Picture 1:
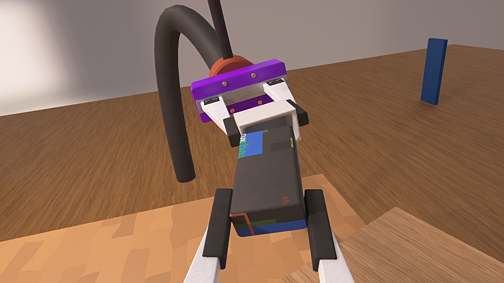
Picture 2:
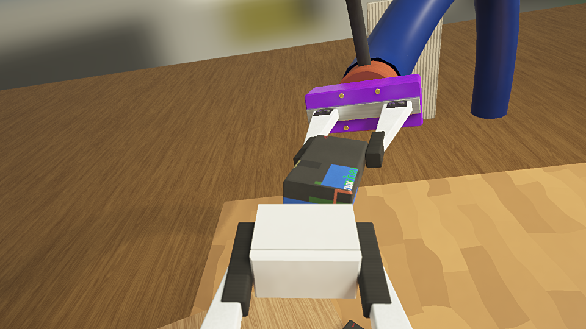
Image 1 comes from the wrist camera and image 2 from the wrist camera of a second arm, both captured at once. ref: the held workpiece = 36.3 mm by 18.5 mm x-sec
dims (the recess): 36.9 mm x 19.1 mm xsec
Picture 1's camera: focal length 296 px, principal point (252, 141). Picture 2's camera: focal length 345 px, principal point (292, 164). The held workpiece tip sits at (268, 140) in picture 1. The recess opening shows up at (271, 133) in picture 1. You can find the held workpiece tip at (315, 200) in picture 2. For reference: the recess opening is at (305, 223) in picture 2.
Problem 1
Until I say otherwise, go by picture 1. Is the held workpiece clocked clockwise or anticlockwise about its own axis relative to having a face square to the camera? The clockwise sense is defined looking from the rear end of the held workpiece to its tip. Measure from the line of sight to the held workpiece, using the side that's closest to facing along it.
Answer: anticlockwise
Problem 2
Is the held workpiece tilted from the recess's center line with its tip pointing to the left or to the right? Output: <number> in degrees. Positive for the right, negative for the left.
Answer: 13
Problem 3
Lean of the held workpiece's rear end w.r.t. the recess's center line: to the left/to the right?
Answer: left
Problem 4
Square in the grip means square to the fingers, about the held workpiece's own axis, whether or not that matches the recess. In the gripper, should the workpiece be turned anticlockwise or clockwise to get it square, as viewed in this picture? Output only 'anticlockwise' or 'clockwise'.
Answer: clockwise
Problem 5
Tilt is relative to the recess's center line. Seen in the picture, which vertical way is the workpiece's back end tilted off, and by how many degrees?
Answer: Down, 13°
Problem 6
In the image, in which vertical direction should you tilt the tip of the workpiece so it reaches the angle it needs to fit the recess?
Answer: Down
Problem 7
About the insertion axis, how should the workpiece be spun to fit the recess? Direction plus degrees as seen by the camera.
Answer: CW 2°
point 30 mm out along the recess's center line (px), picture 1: (282, 149)
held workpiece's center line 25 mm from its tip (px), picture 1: (268, 163)
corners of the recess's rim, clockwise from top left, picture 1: (244, 128), (292, 114), (297, 137), (250, 151)
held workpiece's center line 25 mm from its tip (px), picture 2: (326, 179)
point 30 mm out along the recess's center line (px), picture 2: (305, 186)
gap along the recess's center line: 15.2 mm
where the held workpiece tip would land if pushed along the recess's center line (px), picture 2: (316, 220)
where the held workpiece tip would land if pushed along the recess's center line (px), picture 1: (263, 133)
